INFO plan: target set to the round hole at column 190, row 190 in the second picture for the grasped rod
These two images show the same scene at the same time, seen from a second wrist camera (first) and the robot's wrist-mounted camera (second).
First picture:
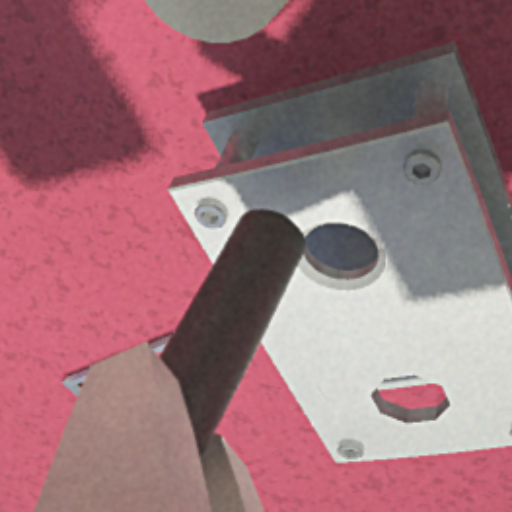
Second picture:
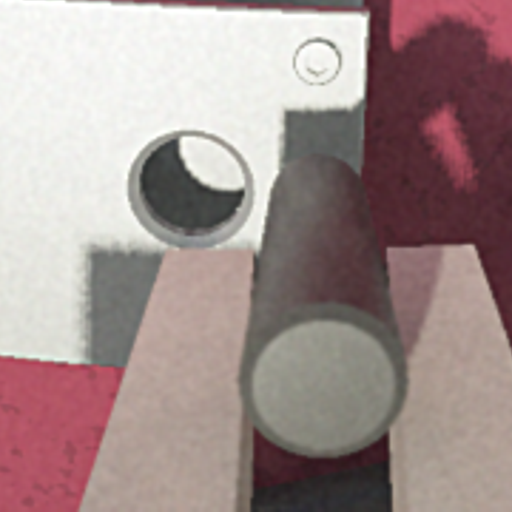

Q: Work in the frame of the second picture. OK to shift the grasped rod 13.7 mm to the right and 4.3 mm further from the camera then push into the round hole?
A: No. That move goes the wrong way. Swing the grasped rod's tail end 8° further from the camera, pivoting on its tip. Move the grasped rod 13.7 mm to the left and 4.3 mm further from the camera. Then guide it straight in.
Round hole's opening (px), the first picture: [339, 257]
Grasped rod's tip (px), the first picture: [273, 232]
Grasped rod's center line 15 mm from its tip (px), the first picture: [232, 310]
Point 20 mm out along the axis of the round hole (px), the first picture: [312, 355]
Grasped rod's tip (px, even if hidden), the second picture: [317, 199]
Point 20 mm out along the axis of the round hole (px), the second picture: [170, 254]
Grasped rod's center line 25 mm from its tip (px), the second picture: [319, 256]
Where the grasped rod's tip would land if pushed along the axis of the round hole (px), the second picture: [317, 173]
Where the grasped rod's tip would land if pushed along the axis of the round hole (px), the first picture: [287, 191]

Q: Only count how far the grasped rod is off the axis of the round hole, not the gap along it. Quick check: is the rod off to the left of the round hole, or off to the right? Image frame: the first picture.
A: It's off to the left.

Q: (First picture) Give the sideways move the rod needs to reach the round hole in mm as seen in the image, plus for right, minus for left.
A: +10.3 mm
